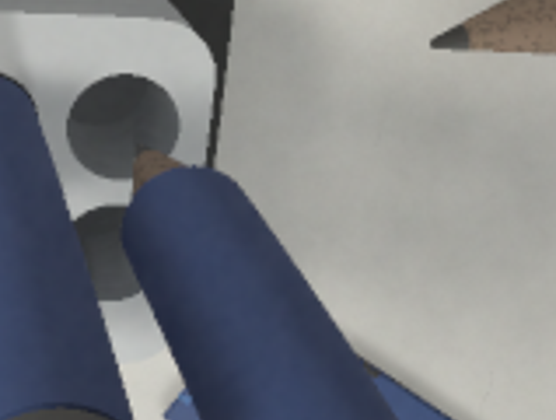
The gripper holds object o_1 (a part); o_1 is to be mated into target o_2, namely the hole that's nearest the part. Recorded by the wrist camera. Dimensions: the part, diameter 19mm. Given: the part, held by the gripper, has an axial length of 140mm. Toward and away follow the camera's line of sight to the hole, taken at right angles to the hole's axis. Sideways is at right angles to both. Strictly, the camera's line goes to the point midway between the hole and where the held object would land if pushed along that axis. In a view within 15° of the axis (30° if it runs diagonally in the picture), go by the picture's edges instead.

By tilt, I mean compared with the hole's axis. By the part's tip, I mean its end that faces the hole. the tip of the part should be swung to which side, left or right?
right
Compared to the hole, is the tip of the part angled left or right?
Left.
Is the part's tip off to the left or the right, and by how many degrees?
The left, 2°
